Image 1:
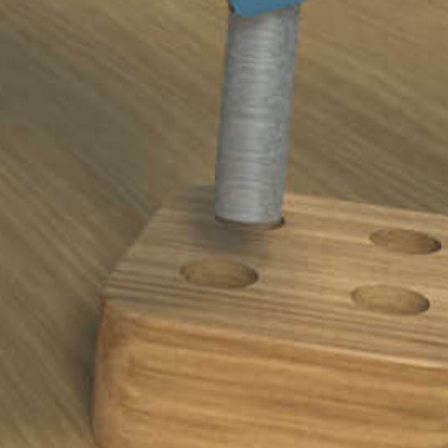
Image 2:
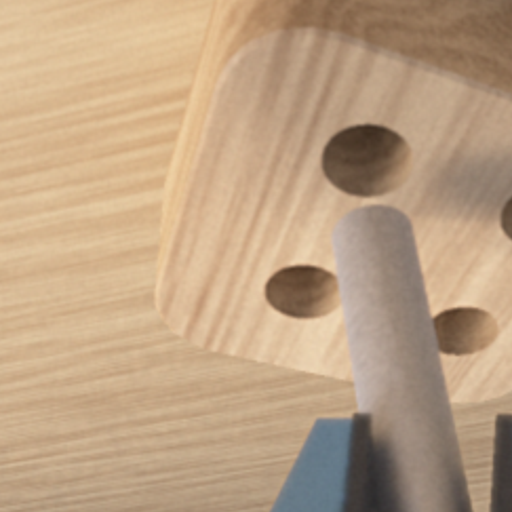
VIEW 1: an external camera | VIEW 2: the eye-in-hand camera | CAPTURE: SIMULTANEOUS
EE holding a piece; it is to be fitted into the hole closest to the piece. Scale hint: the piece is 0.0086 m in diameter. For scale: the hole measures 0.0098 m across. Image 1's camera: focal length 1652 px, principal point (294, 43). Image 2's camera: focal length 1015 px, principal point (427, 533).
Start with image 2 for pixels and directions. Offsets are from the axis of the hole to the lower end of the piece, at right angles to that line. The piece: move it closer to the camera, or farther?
Closer
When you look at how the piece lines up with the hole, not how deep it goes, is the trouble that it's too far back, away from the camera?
Yes
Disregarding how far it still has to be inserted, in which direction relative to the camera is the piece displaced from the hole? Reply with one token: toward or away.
away
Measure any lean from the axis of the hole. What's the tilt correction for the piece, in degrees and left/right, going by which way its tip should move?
6° right
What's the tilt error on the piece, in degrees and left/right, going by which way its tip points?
6° left
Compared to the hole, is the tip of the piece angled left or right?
Left.
